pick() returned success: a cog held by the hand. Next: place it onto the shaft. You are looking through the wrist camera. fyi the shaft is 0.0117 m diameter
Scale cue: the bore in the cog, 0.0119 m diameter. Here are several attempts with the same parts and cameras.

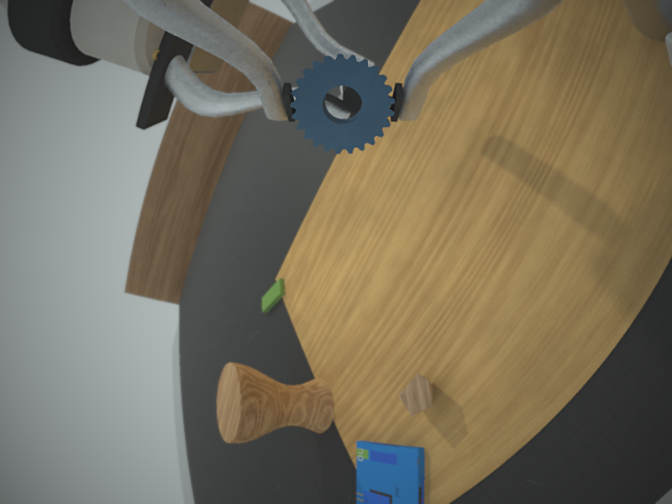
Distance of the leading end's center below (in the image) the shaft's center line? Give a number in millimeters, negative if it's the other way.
-0.1
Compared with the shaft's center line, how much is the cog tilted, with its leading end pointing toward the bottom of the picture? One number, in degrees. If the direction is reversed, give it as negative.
-0.8
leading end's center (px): (343, 101)
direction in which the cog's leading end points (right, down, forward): [0.06, -0.55, 0.83]
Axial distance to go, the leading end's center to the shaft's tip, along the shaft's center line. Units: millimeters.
Unclear from nearly end-on: about 5 to 18 mm. A side view would settle it.

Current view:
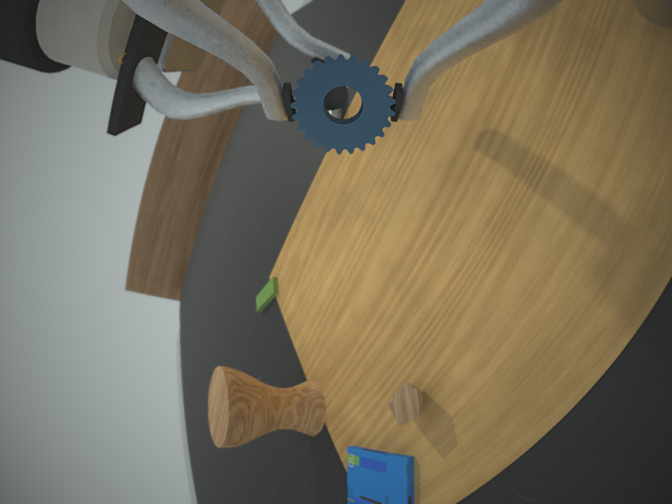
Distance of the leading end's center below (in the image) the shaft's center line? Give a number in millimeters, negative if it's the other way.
+2.1
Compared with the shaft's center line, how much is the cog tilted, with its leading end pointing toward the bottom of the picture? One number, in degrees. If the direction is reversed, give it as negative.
0.0
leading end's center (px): (343, 101)
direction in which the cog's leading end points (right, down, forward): [0.02, -0.56, 0.83]
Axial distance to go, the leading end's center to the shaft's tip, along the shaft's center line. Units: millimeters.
Unclear from nearly end-on: about 0 to 8 mm. A side view would settle it.

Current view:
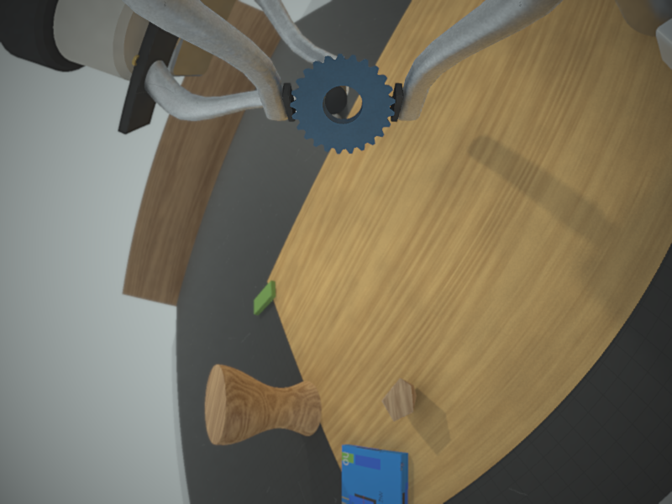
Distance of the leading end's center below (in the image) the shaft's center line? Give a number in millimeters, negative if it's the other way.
-0.5
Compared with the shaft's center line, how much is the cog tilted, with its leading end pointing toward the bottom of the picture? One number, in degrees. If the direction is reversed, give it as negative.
-1.1
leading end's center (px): (343, 101)
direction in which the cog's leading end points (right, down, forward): [0.05, -0.55, 0.83]
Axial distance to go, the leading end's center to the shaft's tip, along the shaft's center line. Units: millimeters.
Unclear from nearly end-on: about 3 to 17 mm. A side view would settle it.

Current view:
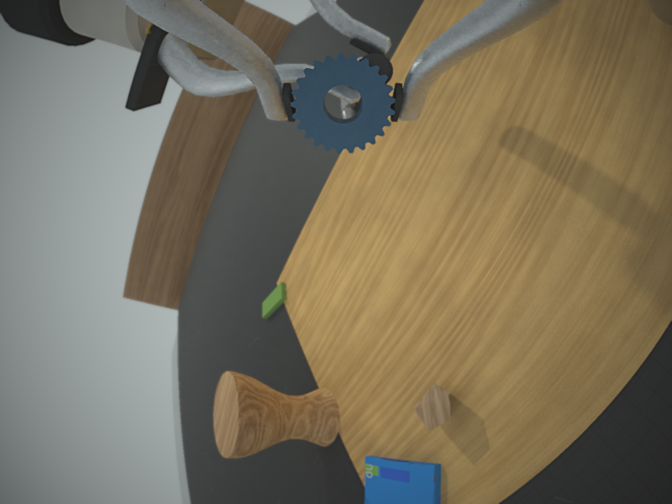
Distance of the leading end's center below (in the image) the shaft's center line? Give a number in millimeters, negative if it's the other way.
+10.6
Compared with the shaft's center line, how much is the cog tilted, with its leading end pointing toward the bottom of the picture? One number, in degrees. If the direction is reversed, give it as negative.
-0.9
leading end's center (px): (343, 101)
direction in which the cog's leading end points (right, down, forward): [0.02, -0.54, 0.84]
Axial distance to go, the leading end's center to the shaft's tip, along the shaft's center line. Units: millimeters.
Unclear from nearly end-on: about 0 to 5 mm. A side view would settle it.

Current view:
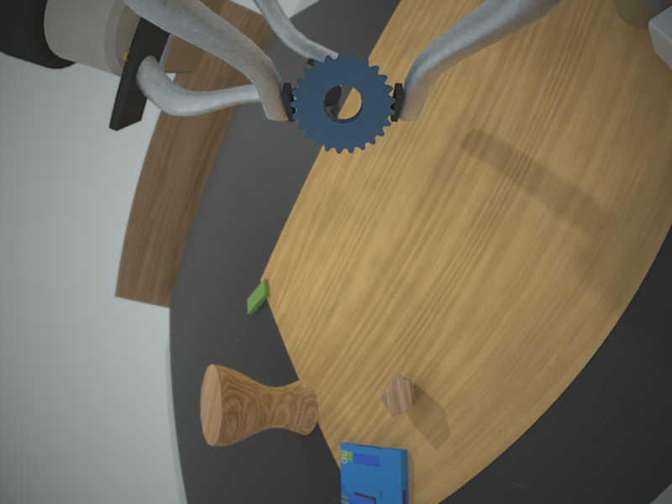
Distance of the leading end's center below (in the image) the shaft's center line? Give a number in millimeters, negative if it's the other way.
+2.3
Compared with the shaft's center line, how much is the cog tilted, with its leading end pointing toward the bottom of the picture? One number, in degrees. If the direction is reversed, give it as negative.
+0.1
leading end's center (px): (343, 101)
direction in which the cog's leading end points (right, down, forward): [0.02, -0.54, 0.84]
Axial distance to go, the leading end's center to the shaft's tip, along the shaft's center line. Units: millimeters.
Unclear from nearly end-on: about 3 to 16 mm. A side view would settle it.

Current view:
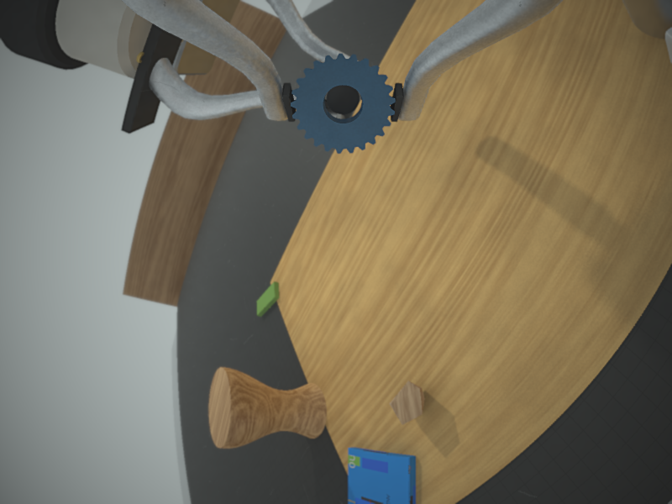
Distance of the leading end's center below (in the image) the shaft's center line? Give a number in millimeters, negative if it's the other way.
0.0
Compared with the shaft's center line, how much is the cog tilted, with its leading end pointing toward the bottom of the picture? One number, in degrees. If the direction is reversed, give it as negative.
0.0
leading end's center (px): (343, 101)
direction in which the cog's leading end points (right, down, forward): [0.02, -0.54, 0.84]
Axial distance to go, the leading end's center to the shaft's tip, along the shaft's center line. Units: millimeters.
Unclear from nearly end-on: about 1 to 14 mm. A side view would settle it.

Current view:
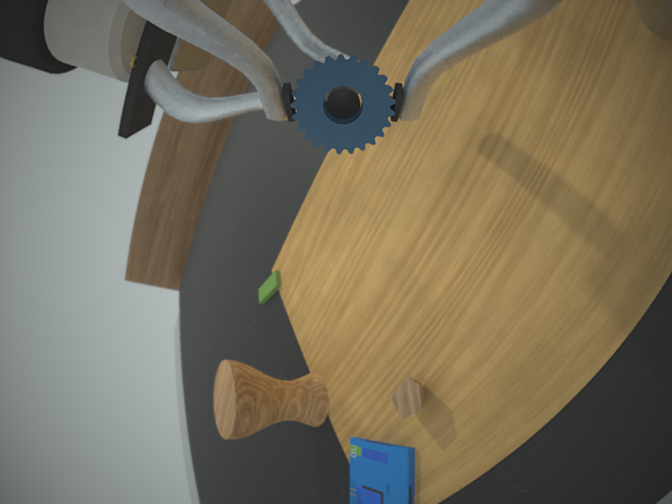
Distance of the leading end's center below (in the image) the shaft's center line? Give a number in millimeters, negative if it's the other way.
-2.1
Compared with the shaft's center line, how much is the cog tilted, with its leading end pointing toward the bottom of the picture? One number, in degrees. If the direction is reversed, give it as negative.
+2.0
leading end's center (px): (343, 101)
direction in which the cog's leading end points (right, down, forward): [0.02, -0.56, 0.83]
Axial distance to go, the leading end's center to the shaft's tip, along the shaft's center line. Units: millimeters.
Unclear from nearly end-on: about 0 to 10 mm. A side view would settle it.

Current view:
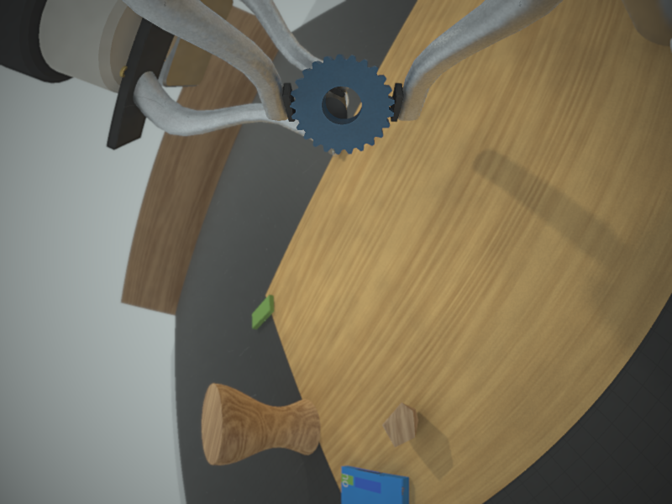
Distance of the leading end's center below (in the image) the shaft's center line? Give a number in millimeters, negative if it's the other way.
-4.6
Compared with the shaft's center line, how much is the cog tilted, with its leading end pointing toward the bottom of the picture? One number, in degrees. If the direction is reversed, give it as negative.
-3.5
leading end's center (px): (343, 101)
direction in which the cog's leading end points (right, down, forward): [0.09, -0.56, 0.82]
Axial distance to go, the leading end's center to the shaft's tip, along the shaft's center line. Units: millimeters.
Unclear from nearly end-on: about 0 to 6 mm. A side view would settle it.
